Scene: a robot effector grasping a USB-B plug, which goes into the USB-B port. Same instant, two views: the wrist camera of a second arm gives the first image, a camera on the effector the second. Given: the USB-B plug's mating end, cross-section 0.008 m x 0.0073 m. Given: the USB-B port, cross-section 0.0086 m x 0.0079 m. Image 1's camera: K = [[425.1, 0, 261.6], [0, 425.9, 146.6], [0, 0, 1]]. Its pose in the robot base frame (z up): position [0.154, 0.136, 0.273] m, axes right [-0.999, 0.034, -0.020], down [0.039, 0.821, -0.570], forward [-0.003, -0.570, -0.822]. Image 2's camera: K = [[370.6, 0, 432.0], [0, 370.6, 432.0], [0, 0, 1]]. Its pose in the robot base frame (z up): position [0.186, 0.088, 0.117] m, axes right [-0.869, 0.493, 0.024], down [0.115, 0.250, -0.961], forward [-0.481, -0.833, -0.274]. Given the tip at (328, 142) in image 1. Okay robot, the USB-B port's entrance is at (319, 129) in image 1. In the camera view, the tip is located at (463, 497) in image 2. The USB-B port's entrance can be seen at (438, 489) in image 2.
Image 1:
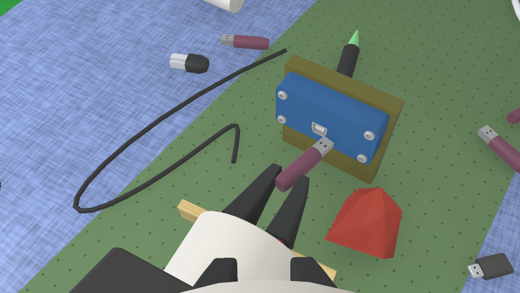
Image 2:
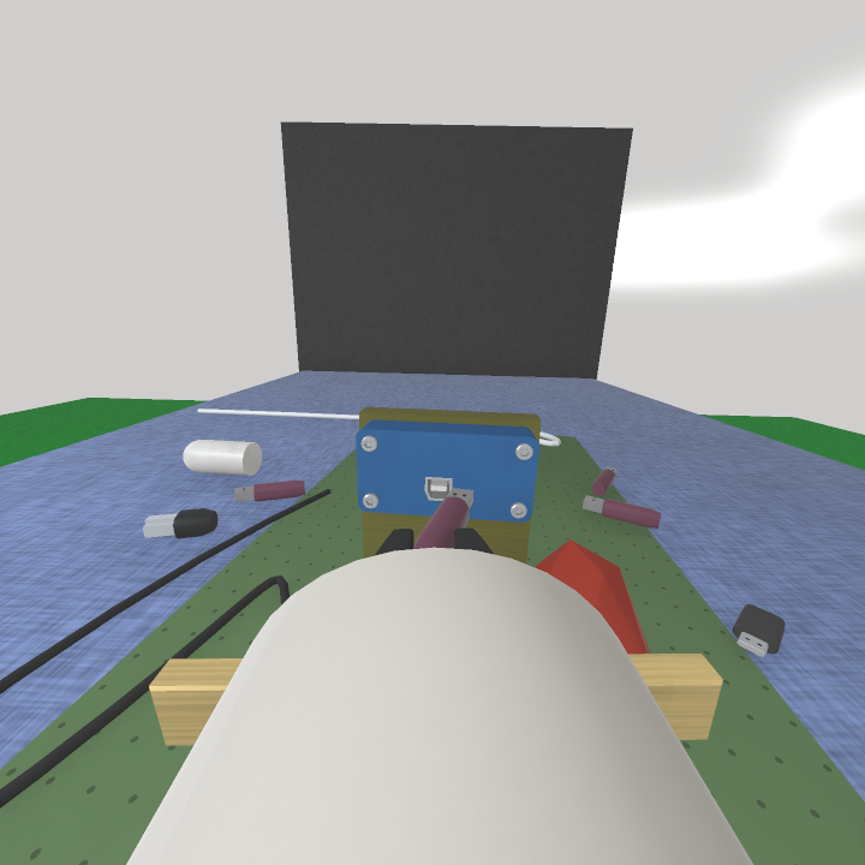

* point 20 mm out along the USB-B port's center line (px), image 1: (303, 151)
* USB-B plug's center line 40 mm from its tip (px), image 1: (284, 181)
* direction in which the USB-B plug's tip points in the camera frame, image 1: [0.72, -0.58, 0.39]
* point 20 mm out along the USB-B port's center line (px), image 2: (433, 513)
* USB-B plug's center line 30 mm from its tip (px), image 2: (440, 538)
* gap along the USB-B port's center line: 5.4 mm
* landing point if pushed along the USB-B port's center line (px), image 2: (463, 491)
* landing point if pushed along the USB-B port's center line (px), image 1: (332, 136)
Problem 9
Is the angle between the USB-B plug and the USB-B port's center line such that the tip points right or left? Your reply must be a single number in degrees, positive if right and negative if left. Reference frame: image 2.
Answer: 13
